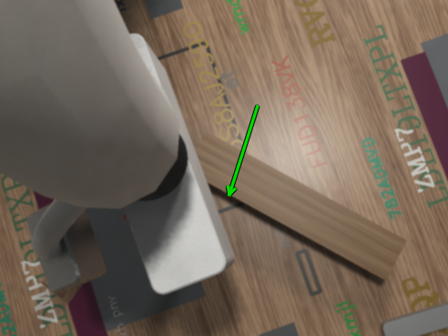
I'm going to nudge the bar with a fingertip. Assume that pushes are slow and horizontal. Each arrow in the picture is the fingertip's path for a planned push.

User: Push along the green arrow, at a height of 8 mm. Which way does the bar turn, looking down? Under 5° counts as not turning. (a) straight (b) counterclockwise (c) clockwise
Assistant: b
